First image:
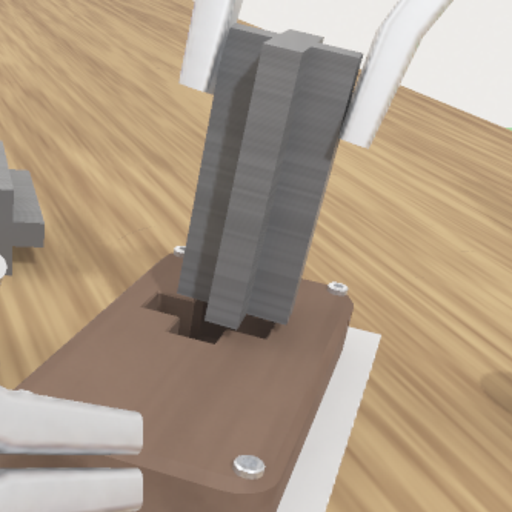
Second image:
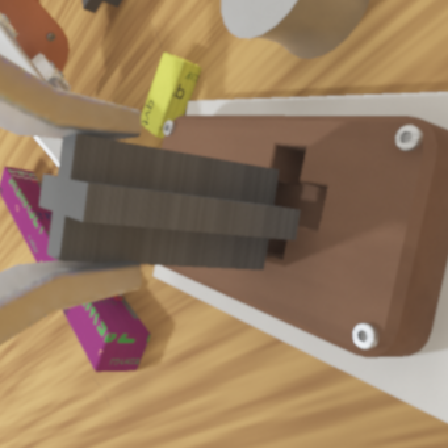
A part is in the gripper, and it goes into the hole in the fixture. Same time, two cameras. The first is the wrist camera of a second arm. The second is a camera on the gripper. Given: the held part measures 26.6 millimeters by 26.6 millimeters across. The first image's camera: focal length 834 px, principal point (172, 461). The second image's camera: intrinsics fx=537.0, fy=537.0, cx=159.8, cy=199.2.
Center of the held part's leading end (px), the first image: (234, 303)
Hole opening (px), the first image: (209, 313)
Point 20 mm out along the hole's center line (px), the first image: (223, 232)
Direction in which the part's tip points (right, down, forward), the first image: [-0.17, 0.80, 0.58]
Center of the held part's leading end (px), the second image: (261, 218)
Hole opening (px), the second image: (278, 200)
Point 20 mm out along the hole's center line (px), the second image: (221, 188)
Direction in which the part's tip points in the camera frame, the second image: [0.85, 0.10, 0.52]
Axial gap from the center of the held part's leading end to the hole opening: 4.3 mm
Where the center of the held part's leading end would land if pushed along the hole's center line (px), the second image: (273, 220)
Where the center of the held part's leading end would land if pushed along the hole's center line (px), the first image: (231, 320)

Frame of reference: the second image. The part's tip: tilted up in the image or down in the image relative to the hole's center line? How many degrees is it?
3 degrees up

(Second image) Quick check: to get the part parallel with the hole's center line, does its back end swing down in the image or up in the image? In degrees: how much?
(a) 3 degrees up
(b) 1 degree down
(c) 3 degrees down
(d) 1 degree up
a

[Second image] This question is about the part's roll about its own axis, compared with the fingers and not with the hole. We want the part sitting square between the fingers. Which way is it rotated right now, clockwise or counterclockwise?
Right now it's rotated clockwise, by 6°.

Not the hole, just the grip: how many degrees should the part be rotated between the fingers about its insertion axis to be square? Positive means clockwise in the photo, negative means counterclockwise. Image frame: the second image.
-6°

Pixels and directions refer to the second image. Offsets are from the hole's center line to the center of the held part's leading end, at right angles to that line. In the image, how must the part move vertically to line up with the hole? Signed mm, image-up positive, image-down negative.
+5.6 mm

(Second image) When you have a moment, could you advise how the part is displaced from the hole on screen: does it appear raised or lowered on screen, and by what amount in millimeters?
Lowered, 5.6 mm

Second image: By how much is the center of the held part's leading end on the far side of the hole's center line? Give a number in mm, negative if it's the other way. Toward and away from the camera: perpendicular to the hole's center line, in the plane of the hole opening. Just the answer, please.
0.4

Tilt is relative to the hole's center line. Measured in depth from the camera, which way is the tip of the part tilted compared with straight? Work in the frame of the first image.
Away from the camera

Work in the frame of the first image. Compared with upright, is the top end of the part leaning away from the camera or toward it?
toward
